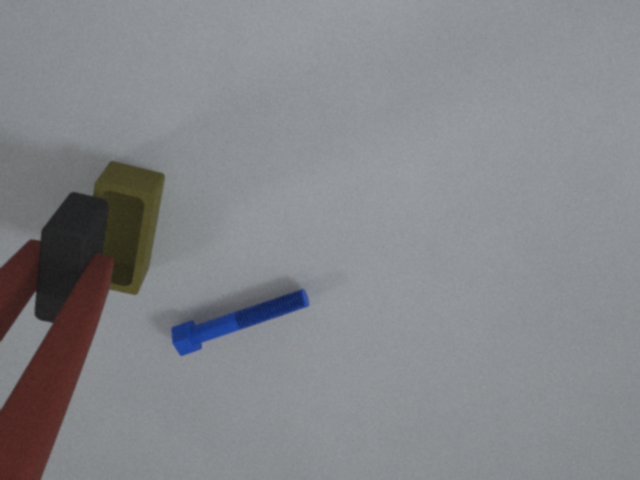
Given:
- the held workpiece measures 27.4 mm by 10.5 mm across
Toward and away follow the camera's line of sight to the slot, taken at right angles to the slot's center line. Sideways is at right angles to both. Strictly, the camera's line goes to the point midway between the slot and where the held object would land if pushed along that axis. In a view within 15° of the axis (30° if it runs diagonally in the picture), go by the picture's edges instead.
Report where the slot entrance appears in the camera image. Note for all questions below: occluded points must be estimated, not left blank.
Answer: (117, 240)
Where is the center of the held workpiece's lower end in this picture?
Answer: (84, 239)
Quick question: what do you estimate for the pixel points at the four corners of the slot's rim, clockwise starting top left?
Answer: (102, 188), (145, 199), (131, 287), (90, 278)
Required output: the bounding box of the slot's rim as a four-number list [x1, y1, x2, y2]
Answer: [90, 188, 145, 287]
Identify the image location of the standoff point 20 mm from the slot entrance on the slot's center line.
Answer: (96, 278)
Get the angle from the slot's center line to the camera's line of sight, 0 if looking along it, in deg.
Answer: 32 degrees
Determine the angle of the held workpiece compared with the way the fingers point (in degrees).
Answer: 0 degrees
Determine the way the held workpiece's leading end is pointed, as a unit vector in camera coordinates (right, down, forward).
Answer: [0.00, -0.48, 0.88]
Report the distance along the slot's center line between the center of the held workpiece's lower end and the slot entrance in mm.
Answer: 1.9 mm
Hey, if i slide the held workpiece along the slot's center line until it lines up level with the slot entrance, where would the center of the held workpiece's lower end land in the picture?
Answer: (86, 235)
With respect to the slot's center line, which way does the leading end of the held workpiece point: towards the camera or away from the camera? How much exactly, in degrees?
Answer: 0 degrees
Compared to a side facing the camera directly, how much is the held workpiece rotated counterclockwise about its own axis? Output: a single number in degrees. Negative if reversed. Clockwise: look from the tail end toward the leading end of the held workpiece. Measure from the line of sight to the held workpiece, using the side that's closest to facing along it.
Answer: +21
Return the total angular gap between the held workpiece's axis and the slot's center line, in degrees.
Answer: 0 degrees
